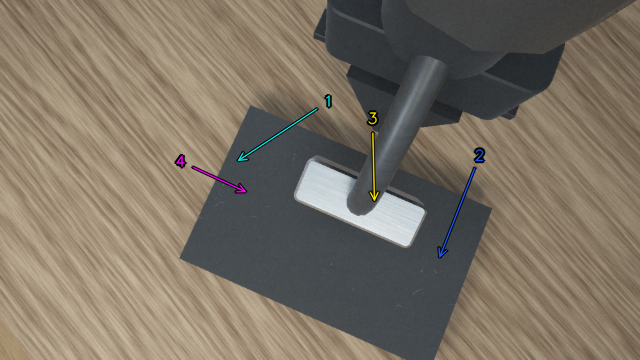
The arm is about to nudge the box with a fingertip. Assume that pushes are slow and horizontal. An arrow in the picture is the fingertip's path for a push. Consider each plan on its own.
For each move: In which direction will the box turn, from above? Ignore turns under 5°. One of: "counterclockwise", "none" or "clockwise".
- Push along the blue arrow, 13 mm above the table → clockwise
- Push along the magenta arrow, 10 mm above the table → none
